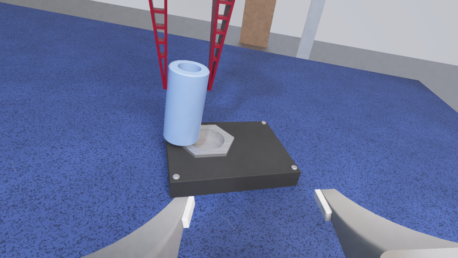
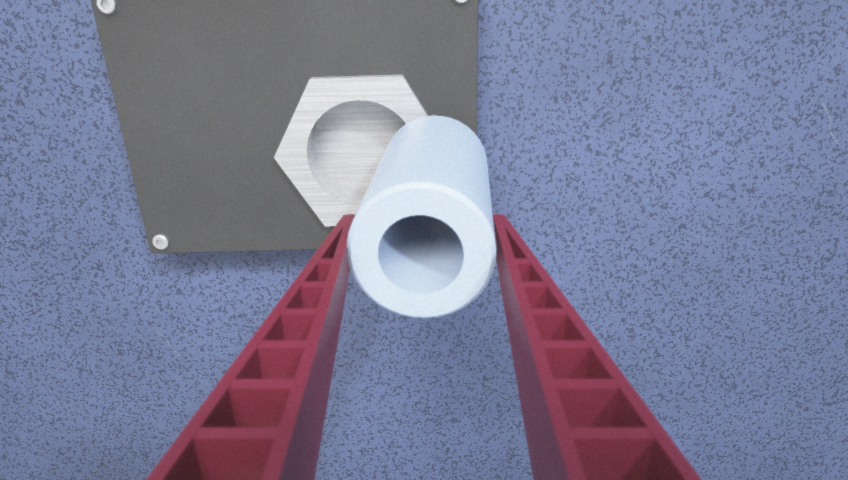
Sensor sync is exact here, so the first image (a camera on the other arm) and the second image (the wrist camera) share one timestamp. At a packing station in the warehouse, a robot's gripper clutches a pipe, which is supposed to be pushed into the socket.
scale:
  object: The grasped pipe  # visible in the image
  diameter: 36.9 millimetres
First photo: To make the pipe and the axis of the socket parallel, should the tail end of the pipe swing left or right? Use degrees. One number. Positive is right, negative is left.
-4
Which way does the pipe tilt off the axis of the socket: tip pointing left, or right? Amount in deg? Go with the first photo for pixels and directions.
Left, 4 degrees
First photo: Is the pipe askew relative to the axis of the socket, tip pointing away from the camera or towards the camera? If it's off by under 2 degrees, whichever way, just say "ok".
ok
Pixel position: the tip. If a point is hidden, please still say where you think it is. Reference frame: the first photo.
(181, 135)
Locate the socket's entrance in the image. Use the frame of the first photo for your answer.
(206, 138)
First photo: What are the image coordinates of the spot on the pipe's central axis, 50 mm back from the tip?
(186, 92)
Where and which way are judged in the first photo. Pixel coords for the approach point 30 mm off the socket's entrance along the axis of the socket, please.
(208, 114)
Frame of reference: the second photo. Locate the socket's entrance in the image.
(361, 155)
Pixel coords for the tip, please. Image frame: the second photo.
(435, 167)
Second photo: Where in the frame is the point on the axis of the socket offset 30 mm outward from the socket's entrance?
(353, 183)
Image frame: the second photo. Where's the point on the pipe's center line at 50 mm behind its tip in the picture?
(426, 218)
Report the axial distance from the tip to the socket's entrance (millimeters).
2.3 mm
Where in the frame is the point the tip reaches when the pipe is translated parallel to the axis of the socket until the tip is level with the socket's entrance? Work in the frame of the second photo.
(435, 165)
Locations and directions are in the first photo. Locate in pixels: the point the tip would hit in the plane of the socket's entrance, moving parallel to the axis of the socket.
(181, 136)
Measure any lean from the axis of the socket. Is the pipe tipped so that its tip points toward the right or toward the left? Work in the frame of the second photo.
Its tip points toward the right.
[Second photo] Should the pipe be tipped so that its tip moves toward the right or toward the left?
Its tip should move toward the left.
